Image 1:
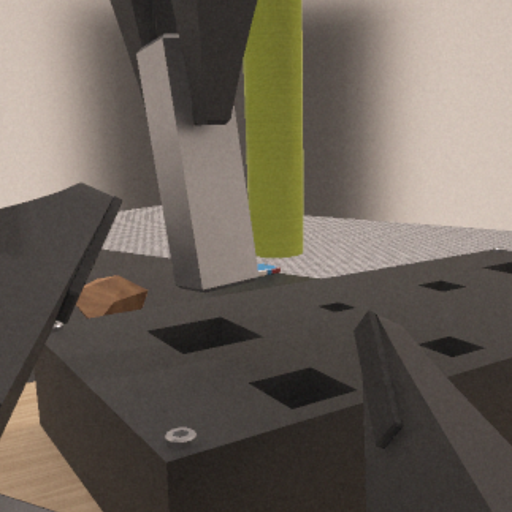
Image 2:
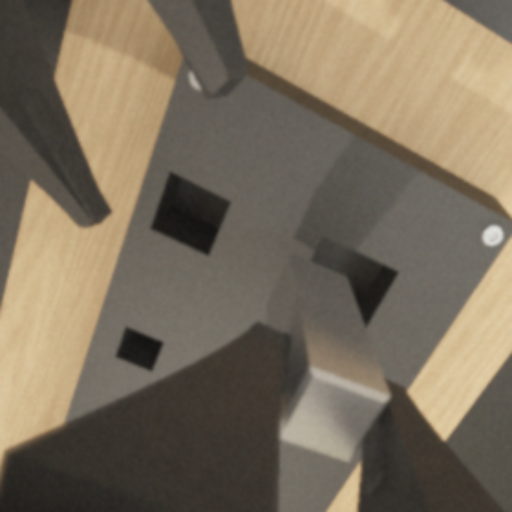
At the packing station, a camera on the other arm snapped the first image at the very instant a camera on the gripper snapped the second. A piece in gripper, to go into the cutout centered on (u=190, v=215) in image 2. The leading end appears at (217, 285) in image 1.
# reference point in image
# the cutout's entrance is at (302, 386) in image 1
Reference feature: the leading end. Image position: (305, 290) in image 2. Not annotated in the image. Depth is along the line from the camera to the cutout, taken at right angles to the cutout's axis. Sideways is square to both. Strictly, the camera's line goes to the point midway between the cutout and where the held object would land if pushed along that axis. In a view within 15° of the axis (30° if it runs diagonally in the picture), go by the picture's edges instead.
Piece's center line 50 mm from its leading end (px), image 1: (186, 89)
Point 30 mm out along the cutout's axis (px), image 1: (301, 255)
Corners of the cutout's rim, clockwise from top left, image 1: (247, 383), (310, 367), (358, 390), (292, 409)
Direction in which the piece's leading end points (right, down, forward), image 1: [0.14, 0.97, 0.18]
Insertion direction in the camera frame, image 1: [0.02, 0.97, 0.24]
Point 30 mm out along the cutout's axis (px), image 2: (161, 251)
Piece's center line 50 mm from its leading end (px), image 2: (325, 387)
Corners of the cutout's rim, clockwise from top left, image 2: (169, 171), (231, 201), (208, 256), (149, 228)
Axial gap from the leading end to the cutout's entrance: 1.67 cm
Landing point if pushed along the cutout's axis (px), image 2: (309, 267)
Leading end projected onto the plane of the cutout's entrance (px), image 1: (219, 345)
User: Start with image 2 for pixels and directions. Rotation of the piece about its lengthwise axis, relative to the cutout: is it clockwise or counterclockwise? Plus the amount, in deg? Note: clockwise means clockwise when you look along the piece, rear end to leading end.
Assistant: 0°
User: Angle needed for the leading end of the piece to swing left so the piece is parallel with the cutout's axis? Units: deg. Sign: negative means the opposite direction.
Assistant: -7
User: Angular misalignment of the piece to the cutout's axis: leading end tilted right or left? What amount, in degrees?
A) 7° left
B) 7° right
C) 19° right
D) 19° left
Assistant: A
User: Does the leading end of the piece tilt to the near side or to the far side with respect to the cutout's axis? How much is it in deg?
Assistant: Far side, 4°
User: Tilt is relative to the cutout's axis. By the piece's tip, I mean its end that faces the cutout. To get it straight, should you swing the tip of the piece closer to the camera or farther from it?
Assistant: closer
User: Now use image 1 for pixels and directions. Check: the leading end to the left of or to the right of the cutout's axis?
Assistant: Left
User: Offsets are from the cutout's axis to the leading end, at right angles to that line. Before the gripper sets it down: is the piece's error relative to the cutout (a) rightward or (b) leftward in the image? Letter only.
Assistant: b
